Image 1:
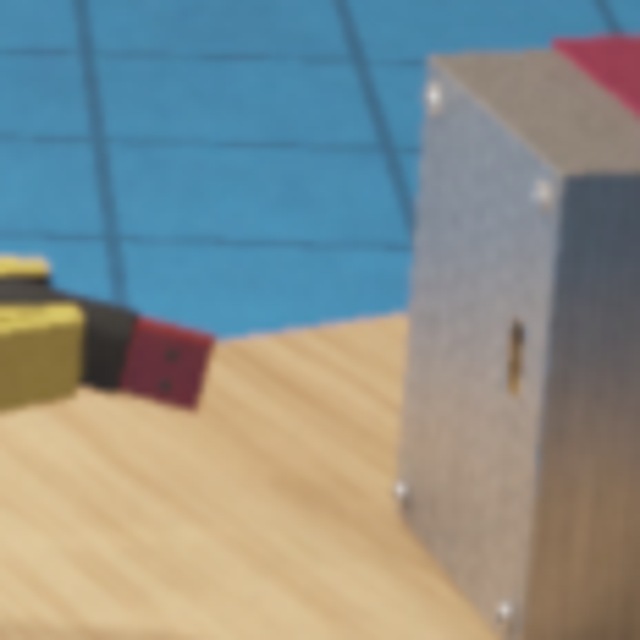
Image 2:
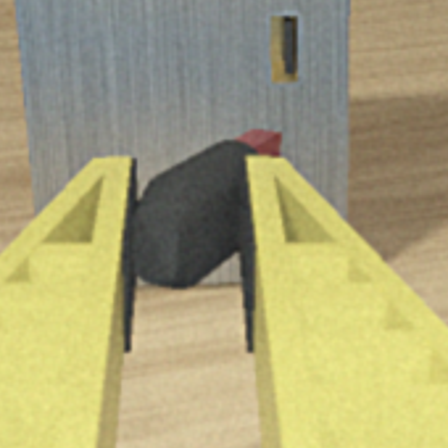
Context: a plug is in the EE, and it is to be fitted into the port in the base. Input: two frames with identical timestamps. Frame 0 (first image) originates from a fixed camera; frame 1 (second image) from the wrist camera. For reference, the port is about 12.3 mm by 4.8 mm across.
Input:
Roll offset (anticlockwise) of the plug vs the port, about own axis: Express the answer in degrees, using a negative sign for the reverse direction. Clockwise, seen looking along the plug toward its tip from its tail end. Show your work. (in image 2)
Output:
Across its tip, its midline runs from [263, 213] to [267, 129]
Matched to the port, that would run from [264, 213] to [265, 129]
So it's rolled about 2° clockwise
So: -2
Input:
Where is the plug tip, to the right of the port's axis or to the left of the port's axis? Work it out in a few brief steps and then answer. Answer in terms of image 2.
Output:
Tip at [265, 171], port at [284, 49]
Gap along the axis ≈ 46.0 mm
Pushed straight in, it lands at [249, 65]
Its miss has a component of 37.2 px to the left
Scale that way ≈ 5.74 px/mm
Offset = 37.2 / 5.74 = 6.5 mm
So: left
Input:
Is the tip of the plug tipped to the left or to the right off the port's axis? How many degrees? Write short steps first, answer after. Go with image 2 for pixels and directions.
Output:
Tip at [265, 171]
30 mm back along its center line: [179, 228]
If it were straight, that would be at [280, 275]
The difference has a component of 89.8 px to the left
At about 8.54 px/mm, that's 89.8 / 8.54 = 10.5 mm
Its tail end leans asin(10.5 / 30) = 20° that way, so its tip points to the right
So: right, 20°
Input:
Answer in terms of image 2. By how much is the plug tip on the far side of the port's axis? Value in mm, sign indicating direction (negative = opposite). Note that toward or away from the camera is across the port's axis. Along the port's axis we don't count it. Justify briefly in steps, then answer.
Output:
Image 2: tip at [265, 171], port at [284, 49]
Image 1: tip at [207, 374], port at [515, 358]
Let g be the gap along the axis, d the offset away from image 2's camera, and s the offset to the right in image 2
s ≈ -6.5 mm
In image 2 it looks 15.9 mm out along the axis: 0.32 g + 0.95 d + 0.05 s = 15.9
In image 1 it looks 45.4 mm out along the axis: 0.94 g + 0.08 d - 0.34 s = 45.4
Solving: g = 45.8 mm, d = 1.6 mm
So: 1.6
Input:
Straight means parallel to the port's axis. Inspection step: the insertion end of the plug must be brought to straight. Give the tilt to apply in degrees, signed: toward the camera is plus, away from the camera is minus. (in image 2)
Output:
14°
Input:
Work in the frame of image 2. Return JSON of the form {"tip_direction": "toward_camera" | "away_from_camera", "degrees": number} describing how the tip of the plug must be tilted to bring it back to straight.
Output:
{"tip_direction": "toward_camera", "degrees": 14}
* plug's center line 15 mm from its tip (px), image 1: [110, 349]
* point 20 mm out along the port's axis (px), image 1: [387, 364]
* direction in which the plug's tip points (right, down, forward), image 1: [0.95, 0.25, -0.20]
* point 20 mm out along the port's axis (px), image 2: [293, 88]
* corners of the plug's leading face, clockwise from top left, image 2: [251, 127], [282, 131], [278, 215], [248, 210]
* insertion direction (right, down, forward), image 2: [0.00, -0.35, 0.94]
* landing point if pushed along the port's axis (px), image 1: [499, 359]
